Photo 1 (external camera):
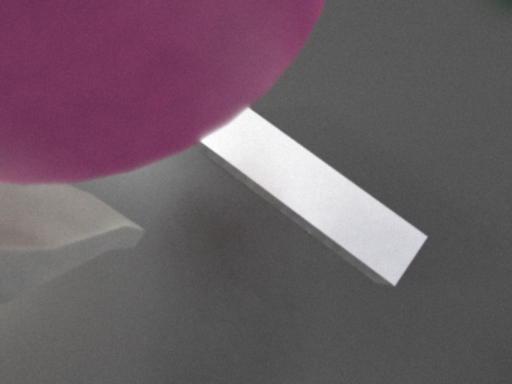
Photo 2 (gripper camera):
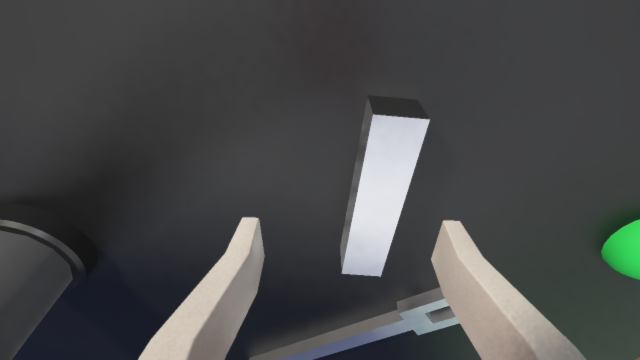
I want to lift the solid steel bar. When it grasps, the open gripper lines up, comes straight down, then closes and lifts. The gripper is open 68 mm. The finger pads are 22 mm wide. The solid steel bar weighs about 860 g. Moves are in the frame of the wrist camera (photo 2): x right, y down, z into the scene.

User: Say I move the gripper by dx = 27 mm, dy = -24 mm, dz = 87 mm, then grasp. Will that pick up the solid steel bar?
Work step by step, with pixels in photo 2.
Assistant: Open fingertips: (326, 177) and (429, 179)
Their height above the table: 11 mm
Way in: clear.
The fingers overlap it by 16 mm from their tips.
Width at the pads: 31 mm
Once gripped, the pads press on it head-on.
Weight: about 860 g
Center of mass: (375, 197), 14 mm horizontally from the middle of where it's gripped
The pads can hold that.
Answer: Yes

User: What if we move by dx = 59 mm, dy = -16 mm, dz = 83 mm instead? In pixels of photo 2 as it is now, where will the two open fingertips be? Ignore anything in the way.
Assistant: (375, 190) and (480, 191)

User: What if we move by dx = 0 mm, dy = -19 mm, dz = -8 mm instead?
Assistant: (258, 191) and (444, 193)

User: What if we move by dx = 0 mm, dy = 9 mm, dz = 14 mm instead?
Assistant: (267, 253) and (425, 255)
